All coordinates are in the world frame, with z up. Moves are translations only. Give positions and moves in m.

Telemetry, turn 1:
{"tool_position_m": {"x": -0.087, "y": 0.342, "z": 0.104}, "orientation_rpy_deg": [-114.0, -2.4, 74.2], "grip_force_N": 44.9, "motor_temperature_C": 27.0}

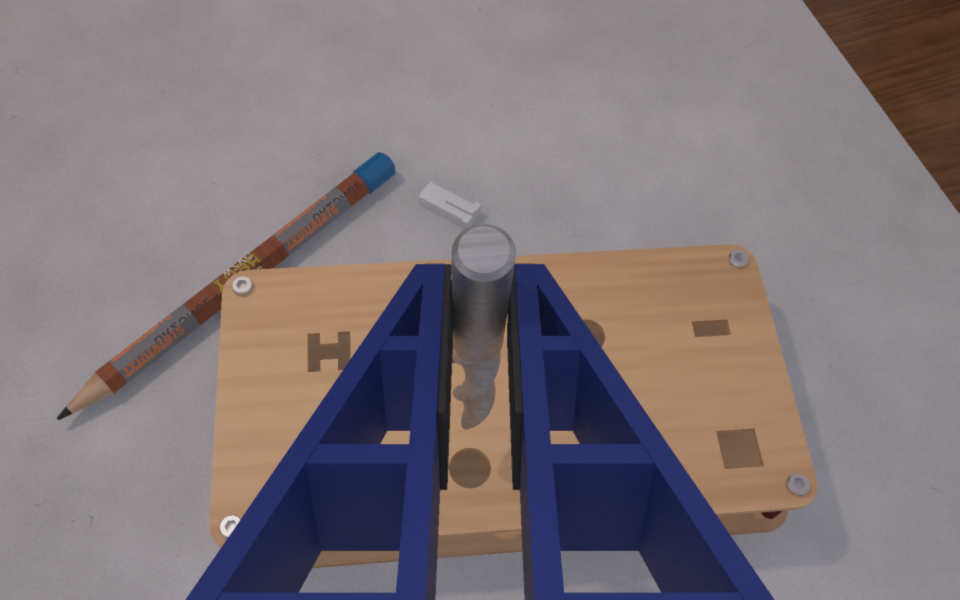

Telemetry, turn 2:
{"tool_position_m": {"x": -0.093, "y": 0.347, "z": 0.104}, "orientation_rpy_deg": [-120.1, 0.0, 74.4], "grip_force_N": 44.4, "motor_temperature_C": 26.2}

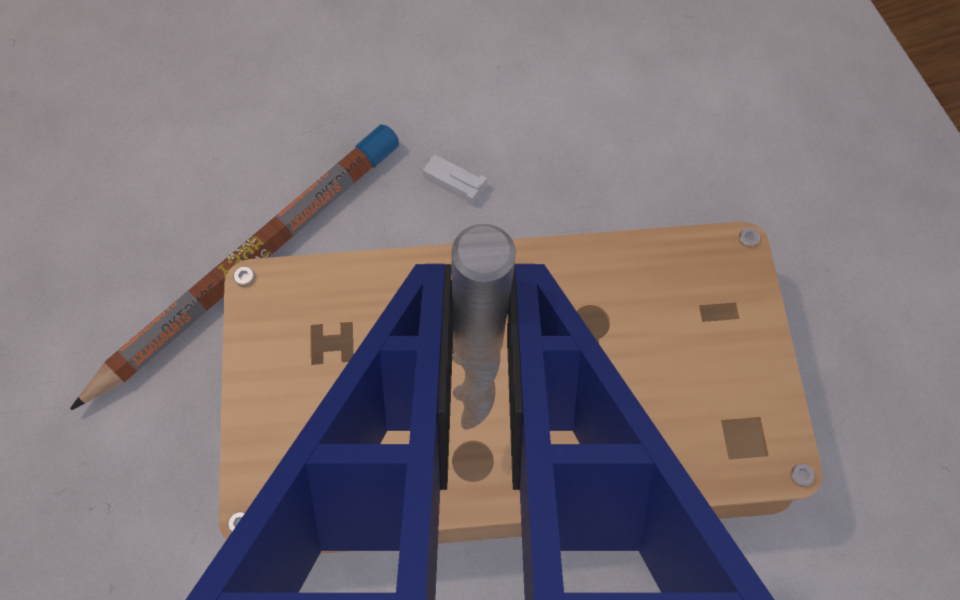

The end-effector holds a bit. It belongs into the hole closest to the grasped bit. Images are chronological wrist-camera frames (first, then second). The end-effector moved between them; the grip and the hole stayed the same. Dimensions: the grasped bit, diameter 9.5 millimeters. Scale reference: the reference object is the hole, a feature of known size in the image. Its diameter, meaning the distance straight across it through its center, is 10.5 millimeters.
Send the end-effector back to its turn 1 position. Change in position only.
{"x": 0.006, "y": -0.005, "z": 0.000}
